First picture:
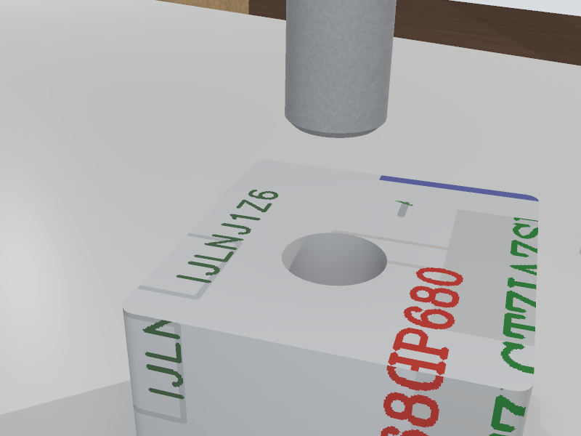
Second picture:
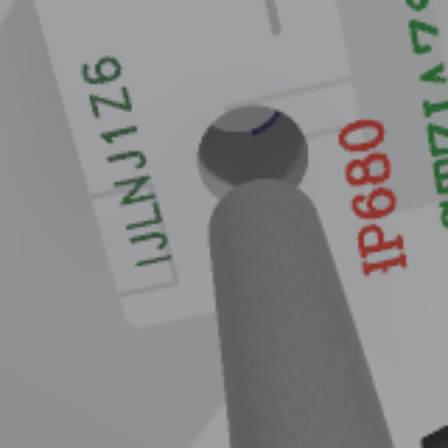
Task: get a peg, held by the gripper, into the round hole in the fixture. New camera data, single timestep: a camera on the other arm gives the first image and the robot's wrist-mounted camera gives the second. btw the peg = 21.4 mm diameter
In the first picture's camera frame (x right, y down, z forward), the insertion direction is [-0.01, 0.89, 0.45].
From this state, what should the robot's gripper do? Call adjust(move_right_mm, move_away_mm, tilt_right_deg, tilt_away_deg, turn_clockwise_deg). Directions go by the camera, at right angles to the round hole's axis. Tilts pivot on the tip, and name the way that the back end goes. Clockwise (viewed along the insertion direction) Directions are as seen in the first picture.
adjust(1.1, 0.8, 0, 1, 0)
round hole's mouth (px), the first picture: (334, 257)
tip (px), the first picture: (335, 122)
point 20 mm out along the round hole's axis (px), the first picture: (337, 178)
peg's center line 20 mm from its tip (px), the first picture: (339, 26)
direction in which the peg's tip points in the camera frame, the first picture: [-0.02, 0.89, 0.46]
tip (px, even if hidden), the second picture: (263, 227)
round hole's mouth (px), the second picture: (253, 158)
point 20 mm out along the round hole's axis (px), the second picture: (261, 194)
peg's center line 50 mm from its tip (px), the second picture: (294, 369)
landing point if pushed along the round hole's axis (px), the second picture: (250, 163)
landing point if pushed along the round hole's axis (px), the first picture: (329, 259)
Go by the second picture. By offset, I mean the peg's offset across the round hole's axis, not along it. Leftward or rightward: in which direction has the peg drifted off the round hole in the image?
Leftward
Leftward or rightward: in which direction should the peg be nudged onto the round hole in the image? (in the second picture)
Rightward
